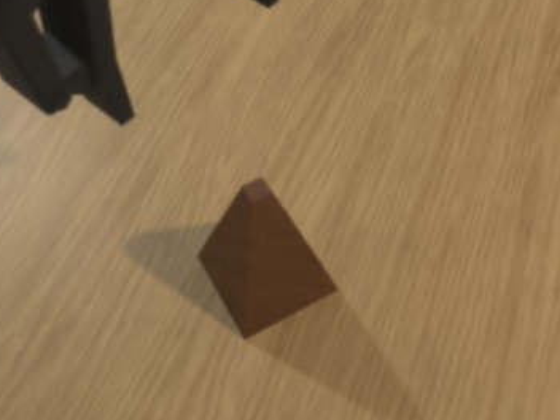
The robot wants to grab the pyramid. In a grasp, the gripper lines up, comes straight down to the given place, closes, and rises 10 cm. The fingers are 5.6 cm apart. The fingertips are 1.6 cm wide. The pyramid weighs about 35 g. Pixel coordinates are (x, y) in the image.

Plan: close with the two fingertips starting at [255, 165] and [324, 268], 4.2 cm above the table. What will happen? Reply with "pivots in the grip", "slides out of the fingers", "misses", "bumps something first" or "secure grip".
secure grip
